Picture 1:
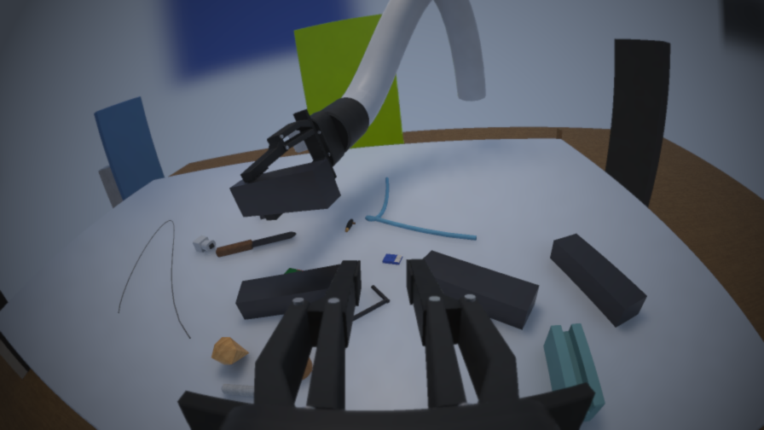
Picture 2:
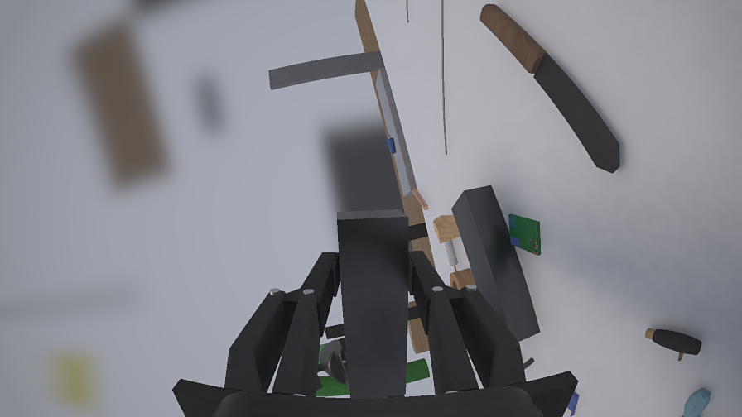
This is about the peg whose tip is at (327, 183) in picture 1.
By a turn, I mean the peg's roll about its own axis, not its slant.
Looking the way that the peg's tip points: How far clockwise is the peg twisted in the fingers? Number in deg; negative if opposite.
-6
